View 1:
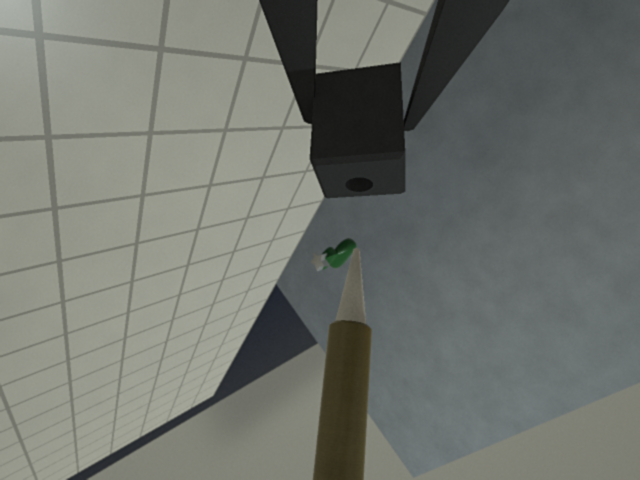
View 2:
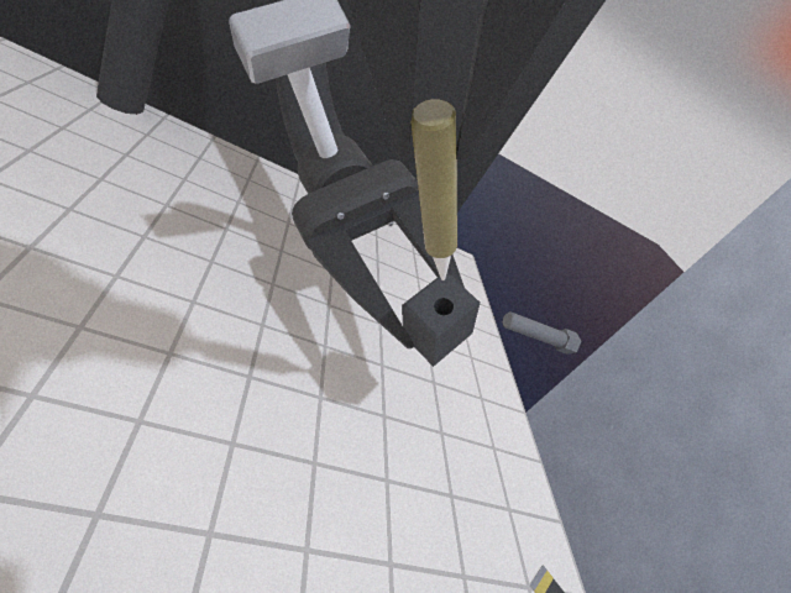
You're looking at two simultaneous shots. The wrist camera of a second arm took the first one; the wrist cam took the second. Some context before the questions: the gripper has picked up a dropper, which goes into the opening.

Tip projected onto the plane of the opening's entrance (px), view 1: (357, 182)
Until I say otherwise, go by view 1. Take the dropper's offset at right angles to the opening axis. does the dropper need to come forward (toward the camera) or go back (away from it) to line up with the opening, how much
back, 2 mm
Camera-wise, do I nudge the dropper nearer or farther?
farther
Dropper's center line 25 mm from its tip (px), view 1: (350, 321)
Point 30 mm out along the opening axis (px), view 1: (358, 260)
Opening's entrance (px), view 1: (359, 184)
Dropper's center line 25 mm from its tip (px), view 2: (441, 248)
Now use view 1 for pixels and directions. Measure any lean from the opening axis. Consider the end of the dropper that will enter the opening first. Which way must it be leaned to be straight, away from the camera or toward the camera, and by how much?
Toward the camera, 2.7°
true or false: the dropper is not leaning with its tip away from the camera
false
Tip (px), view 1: (356, 249)
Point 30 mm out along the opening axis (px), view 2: (446, 276)
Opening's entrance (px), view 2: (443, 306)
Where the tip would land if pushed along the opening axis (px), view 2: (440, 305)
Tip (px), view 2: (443, 278)
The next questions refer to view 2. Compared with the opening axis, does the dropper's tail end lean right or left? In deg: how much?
4.6° left
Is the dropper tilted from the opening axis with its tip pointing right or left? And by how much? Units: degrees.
4.6° right
